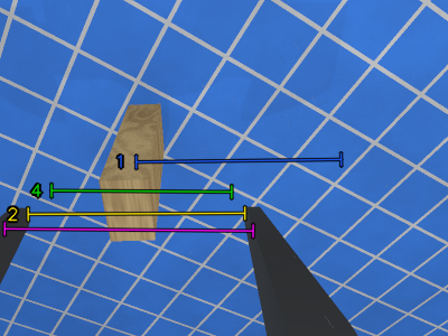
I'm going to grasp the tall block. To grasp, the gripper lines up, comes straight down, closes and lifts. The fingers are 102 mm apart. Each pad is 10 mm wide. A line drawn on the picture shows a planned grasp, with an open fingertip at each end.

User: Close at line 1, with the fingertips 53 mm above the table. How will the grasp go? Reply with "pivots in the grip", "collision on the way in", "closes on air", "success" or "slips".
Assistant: collision on the way in
